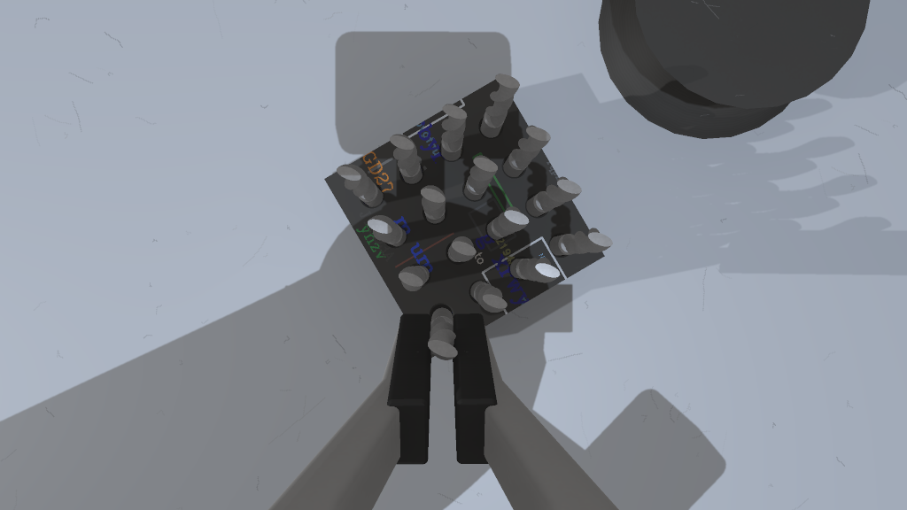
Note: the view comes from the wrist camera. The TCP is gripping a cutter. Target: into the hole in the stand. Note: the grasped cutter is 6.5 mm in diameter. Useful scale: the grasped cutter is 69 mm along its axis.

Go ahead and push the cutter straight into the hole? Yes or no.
Yes. It's lined up and straight, so push it straight in.
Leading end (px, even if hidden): [442, 318]
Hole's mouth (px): [441, 315]
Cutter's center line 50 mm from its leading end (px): [442, 337]
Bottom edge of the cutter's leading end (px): [442, 326]
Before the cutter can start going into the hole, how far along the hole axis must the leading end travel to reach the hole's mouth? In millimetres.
Can't tell exactly from nearly end-on: about 0 to 22 mm. A look from the side would help.
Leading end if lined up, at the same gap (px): [441, 317]
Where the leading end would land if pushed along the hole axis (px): [442, 315]
